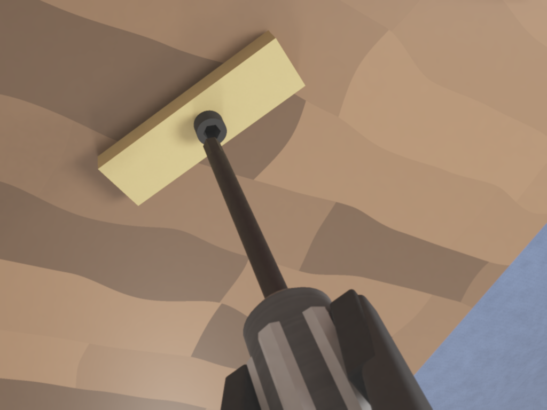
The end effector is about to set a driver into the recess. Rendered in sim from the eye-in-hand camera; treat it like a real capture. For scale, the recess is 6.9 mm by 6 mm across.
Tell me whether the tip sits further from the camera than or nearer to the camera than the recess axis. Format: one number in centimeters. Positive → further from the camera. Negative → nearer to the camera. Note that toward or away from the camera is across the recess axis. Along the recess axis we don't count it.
-0.60

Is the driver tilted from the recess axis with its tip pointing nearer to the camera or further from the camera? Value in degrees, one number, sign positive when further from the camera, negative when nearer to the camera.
-1

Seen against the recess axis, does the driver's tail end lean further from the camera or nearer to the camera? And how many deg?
further, 1 degree

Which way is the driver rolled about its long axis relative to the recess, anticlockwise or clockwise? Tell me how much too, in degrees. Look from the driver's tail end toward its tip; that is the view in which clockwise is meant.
anticlockwise, 3 degrees

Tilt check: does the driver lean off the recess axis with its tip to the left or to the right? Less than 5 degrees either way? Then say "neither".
neither
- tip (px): [211, 143]
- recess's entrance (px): [212, 132]
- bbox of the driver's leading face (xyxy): [203, 136, 219, 151]
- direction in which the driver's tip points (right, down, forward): [-0.30, -0.57, 0.77]
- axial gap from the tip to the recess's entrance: 1.87 cm
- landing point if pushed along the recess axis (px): [201, 121]
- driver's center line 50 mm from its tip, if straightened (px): [245, 228]
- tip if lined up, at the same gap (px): [221, 155]
